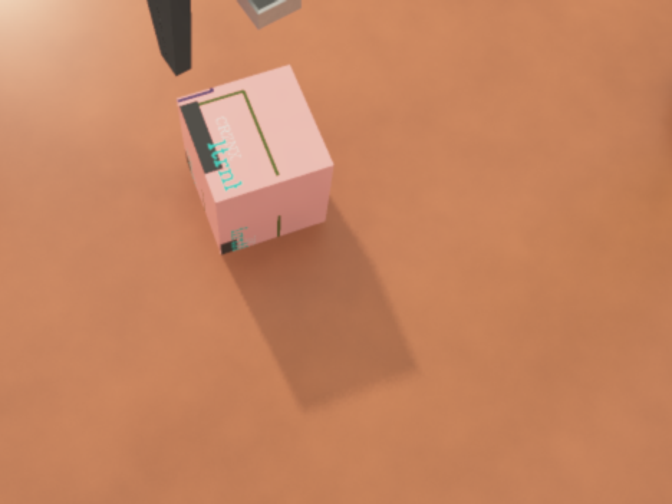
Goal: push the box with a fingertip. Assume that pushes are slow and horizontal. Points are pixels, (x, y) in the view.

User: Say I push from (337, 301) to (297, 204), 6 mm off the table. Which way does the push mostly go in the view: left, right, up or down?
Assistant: up

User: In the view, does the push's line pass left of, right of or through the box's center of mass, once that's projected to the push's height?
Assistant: Right of it

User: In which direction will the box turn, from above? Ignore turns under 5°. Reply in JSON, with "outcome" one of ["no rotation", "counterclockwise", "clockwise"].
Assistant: {"outcome": "counterclockwise"}
